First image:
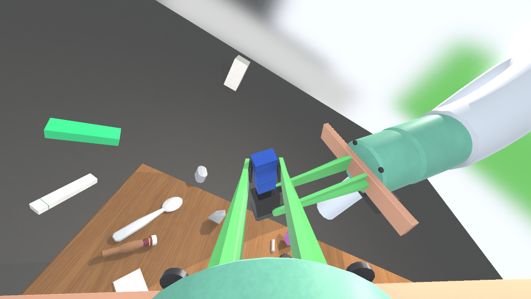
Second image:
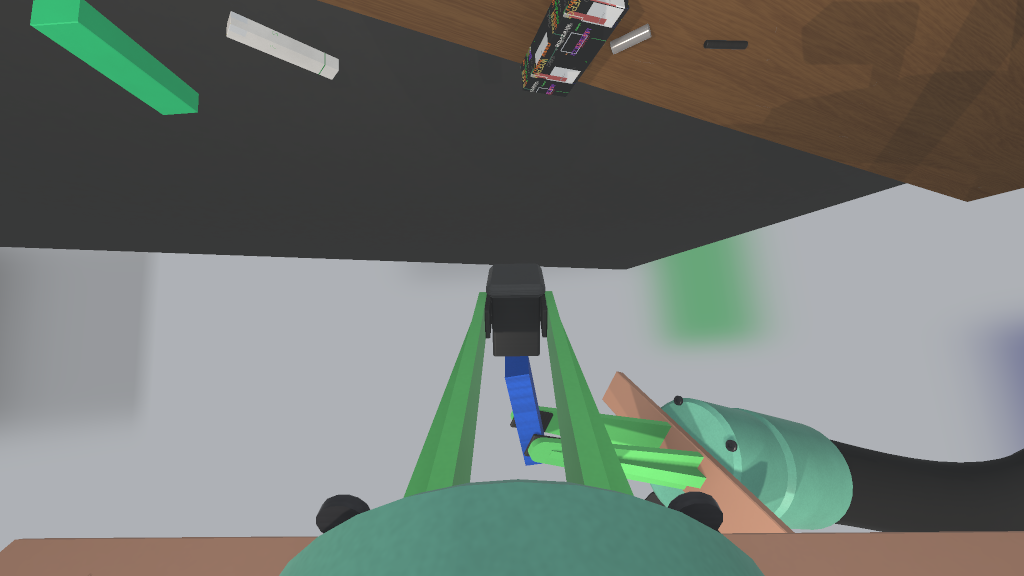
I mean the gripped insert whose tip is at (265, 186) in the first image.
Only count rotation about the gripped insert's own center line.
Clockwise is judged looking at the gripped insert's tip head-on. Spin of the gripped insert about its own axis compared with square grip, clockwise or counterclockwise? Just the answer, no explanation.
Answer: clockwise
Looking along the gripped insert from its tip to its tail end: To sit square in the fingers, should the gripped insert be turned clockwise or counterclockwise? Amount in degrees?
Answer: counterclockwise, 19°
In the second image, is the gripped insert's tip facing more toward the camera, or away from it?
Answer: toward
